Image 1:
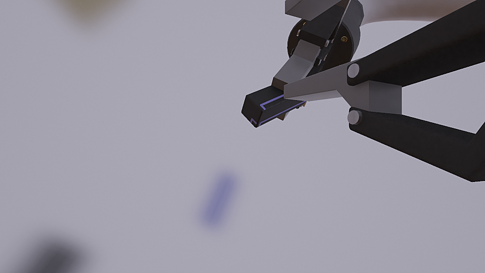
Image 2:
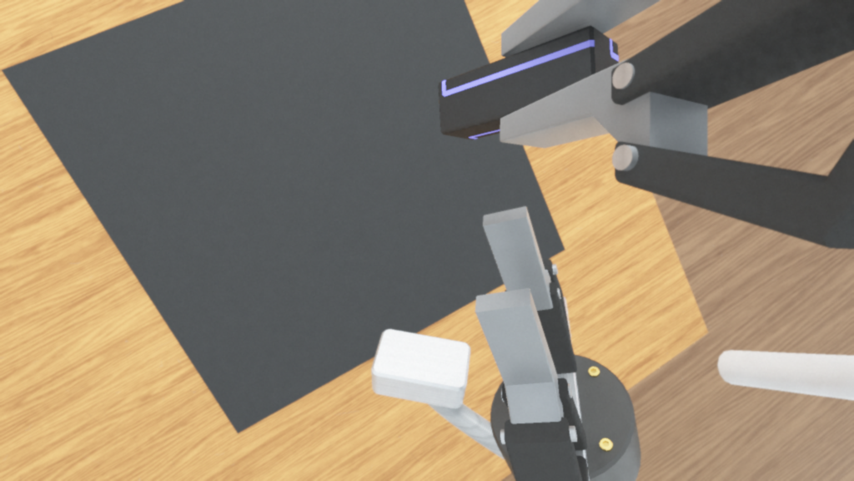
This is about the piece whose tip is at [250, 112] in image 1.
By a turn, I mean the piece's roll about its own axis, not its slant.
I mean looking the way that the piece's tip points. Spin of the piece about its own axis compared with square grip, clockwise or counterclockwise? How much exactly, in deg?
5° counterclockwise
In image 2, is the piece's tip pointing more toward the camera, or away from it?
Away
